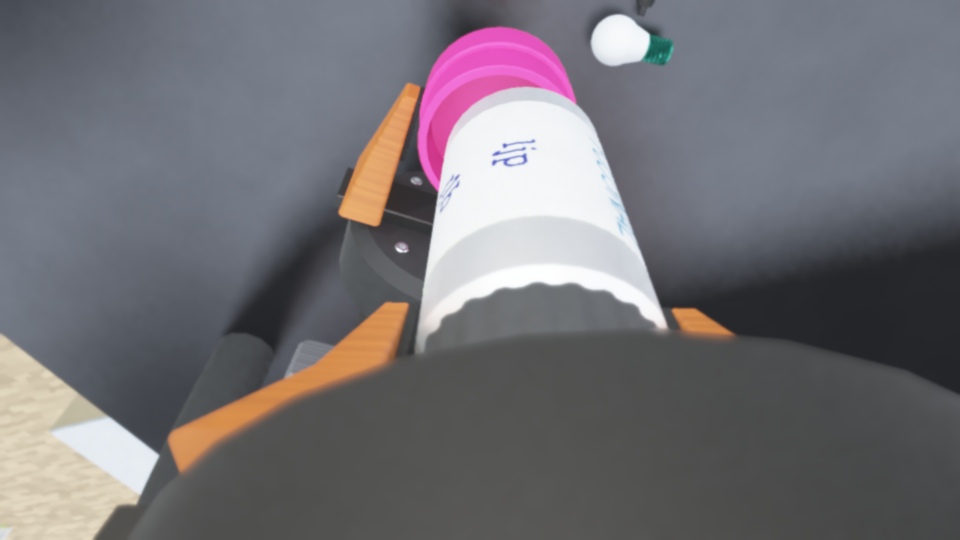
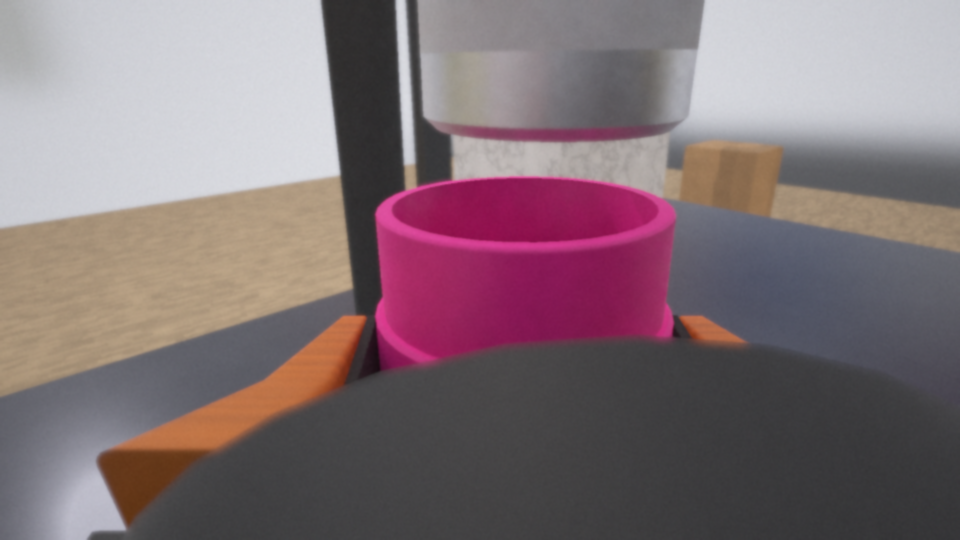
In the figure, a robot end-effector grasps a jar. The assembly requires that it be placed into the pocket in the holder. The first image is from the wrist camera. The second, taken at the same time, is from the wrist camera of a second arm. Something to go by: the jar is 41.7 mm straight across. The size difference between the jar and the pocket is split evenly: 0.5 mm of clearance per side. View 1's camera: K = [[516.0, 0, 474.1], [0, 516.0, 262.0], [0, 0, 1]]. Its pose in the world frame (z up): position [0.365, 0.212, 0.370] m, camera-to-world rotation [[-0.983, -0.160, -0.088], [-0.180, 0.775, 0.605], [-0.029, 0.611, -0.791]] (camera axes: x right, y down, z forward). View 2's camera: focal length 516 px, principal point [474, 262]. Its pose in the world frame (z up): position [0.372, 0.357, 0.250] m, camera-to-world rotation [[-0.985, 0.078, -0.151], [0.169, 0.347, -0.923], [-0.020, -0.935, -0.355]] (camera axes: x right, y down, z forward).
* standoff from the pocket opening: 12.0 mm
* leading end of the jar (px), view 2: [551, 125]
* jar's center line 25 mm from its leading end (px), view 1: [526, 209]
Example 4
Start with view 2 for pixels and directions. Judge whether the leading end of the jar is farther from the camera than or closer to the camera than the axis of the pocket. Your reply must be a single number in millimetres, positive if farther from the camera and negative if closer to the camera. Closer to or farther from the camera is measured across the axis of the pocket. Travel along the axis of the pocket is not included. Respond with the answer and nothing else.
4.6
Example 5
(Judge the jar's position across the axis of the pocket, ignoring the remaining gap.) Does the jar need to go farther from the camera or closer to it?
Closer to the camera, by 4.6 mm.
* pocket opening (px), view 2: [522, 202]
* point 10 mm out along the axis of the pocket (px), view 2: [522, 140]
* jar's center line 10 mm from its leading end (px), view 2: [553, 59]
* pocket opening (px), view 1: [498, 148]
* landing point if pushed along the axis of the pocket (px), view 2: [548, 196]
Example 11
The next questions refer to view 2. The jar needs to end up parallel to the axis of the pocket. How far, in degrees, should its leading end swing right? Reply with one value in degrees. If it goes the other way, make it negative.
1
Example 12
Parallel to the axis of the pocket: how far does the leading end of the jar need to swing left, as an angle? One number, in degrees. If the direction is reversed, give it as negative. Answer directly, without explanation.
-1
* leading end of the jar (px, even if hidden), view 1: [521, 159]
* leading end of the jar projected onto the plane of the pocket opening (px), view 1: [519, 141]
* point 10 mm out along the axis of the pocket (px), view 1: [498, 163]
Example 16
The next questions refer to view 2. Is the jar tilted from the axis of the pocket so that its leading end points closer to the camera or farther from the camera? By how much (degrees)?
1° farther
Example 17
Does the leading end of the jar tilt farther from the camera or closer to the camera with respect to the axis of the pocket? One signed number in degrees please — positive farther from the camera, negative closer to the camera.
1
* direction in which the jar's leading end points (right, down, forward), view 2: [0.01, 0.93, 0.37]
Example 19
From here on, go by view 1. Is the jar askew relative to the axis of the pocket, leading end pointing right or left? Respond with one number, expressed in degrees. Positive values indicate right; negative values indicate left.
0
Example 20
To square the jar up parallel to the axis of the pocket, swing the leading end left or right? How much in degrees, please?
0°
